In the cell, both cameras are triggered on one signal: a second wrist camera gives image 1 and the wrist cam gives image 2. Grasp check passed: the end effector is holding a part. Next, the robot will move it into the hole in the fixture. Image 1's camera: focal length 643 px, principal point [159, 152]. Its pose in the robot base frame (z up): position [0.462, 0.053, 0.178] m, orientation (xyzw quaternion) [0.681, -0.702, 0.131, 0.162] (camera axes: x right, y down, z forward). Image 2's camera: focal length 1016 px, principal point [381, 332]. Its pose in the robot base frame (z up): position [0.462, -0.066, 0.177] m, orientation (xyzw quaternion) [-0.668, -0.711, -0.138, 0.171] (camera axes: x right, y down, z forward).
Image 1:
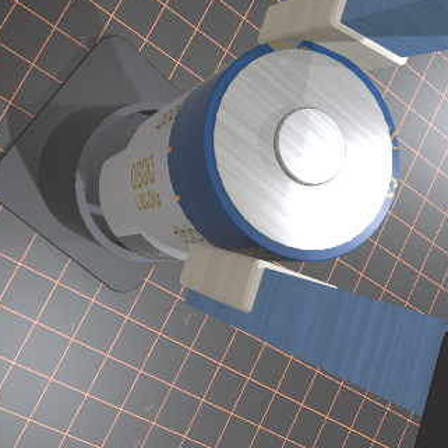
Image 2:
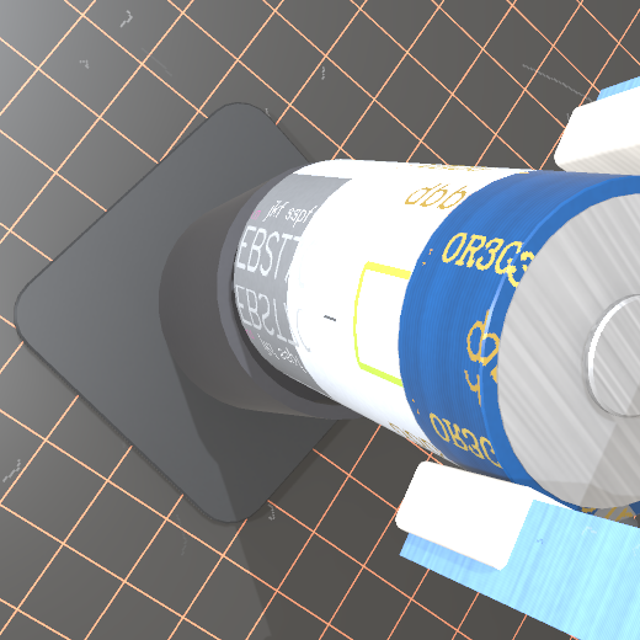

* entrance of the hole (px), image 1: [153, 181]
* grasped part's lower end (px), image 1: [167, 190]
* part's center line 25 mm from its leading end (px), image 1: [209, 177]
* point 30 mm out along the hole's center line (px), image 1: [214, 194]
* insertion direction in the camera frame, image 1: [-0.41, -0.04, 0.91]
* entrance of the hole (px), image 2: [342, 289]
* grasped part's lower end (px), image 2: [340, 274]
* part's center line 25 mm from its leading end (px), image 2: [429, 299]
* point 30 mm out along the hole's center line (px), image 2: [439, 272]
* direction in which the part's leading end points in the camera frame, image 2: [-0.47, -0.17, 0.86]
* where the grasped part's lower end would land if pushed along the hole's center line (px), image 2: [331, 276]
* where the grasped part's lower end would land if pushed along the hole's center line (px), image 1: [161, 189]

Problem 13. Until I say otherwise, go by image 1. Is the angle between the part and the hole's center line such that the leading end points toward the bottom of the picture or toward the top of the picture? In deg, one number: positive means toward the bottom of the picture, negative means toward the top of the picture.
10.0

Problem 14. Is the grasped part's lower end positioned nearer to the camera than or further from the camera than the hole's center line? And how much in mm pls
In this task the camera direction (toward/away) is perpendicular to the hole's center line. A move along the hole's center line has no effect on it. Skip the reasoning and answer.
2.3 mm further

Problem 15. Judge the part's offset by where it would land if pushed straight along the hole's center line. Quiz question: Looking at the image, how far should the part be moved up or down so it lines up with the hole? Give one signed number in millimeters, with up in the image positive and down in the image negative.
+1.3 mm

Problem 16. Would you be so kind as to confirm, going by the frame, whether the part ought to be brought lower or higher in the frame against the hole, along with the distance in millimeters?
Higher, 1.3 mm

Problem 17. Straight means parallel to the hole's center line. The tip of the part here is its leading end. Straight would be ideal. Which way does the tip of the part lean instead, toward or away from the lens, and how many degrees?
Away from the lens, 7.1°

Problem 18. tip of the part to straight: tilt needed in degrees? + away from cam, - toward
-7.1°
